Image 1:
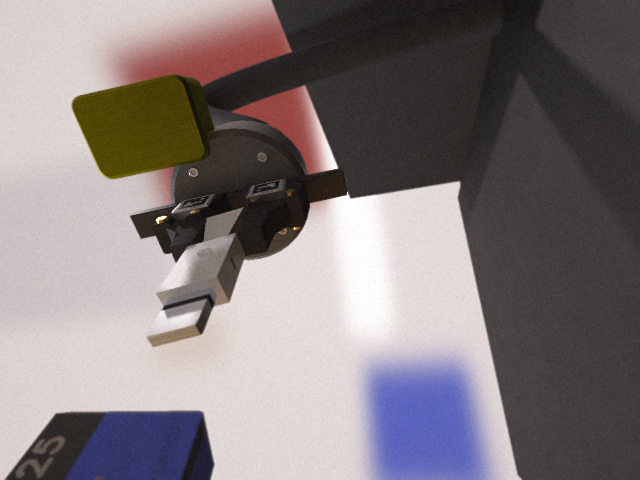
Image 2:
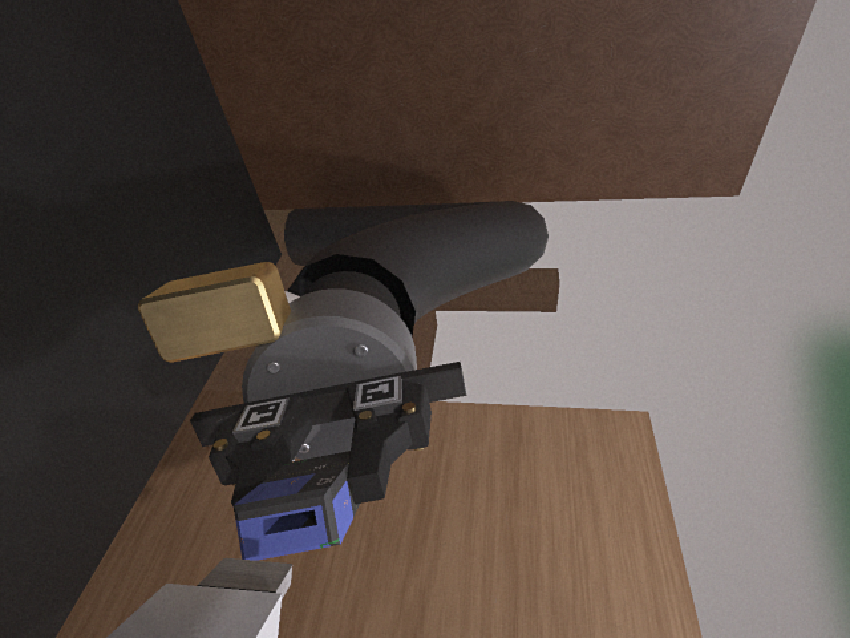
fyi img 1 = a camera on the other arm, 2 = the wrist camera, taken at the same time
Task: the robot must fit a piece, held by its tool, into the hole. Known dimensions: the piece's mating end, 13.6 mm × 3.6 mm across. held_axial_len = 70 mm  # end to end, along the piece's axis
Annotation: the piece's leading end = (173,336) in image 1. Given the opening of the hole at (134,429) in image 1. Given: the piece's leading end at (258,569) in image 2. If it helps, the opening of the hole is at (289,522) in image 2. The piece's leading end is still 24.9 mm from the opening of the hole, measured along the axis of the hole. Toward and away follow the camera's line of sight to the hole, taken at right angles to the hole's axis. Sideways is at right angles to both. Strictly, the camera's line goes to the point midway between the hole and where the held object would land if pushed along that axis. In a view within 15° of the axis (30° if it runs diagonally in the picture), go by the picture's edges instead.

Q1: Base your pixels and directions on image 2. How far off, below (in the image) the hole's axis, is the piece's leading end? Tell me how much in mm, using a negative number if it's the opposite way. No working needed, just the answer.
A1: -0.5
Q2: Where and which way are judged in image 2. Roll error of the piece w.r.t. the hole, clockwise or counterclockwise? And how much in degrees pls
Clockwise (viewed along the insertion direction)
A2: clockwise, 16°
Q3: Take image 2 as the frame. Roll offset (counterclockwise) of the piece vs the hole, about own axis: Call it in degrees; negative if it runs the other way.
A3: -16
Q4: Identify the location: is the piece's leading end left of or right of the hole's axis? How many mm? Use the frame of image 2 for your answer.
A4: right, 2.1 mm
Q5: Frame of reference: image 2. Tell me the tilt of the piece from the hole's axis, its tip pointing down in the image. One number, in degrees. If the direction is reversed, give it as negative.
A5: 1
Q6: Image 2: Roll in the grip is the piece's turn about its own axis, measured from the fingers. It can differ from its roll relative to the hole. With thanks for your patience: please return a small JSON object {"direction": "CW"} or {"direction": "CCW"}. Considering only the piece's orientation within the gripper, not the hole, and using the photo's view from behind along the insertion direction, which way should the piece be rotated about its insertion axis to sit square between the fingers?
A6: {"direction": "CCW"}
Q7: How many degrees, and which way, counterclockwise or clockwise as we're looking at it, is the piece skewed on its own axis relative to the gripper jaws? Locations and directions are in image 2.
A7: 5 degrees clockwise
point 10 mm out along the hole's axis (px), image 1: (157,385)
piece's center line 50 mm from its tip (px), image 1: (219,245)
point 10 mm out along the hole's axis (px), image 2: (274,539)
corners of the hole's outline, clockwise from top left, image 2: (260,519), (314,509), (317,525), (263,535)
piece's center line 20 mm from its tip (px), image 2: (209,633)
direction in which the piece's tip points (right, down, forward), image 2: [0.00, 0.06, 1.00]
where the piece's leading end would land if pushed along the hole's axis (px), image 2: (297,520)
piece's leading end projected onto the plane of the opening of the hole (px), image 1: (122,428)
